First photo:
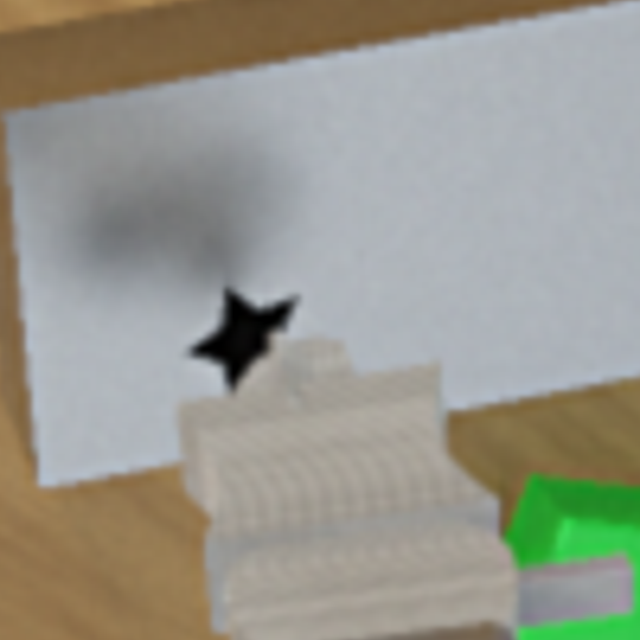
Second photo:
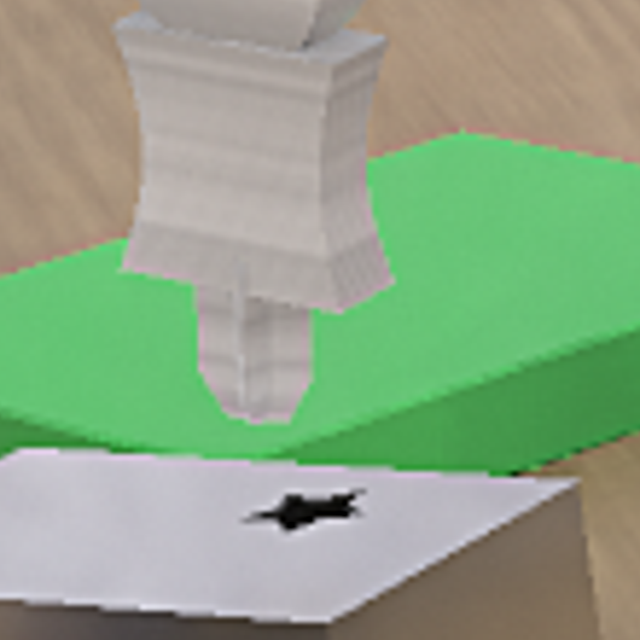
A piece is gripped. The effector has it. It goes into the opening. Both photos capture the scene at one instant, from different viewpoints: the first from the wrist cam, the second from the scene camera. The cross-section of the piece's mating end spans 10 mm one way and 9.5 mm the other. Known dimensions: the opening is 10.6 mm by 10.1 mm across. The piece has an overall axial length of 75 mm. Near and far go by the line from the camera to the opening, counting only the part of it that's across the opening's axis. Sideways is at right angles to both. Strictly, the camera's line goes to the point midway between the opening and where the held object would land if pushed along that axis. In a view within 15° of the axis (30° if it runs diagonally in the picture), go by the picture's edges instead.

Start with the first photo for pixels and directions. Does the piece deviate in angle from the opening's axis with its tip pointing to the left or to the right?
right
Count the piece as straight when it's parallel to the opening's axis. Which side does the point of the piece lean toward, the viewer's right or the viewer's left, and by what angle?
The viewer's right, 8°
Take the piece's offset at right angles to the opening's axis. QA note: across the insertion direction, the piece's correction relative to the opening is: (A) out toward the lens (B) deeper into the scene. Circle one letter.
B
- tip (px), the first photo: (289, 356)
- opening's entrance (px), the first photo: (248, 341)
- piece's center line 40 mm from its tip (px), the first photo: (365, 611)
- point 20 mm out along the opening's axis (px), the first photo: (314, 443)
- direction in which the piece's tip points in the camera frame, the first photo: [0.00, -0.60, 0.80]
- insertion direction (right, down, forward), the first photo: [-0.15, -0.57, 0.81]
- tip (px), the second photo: (261, 414)
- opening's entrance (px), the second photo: (308, 510)
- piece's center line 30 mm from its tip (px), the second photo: (251, 77)
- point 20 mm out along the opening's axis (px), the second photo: (271, 288)
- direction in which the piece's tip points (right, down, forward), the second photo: [-0.01, 0.89, 0.46]
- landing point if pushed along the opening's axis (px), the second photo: (278, 520)
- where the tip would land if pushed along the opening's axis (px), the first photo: (259, 310)
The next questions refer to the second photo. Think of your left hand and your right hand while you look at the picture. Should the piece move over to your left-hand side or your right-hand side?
It should move over to the right-hand side.
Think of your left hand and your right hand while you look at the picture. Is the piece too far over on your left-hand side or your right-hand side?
It's too far over on the left-hand side.
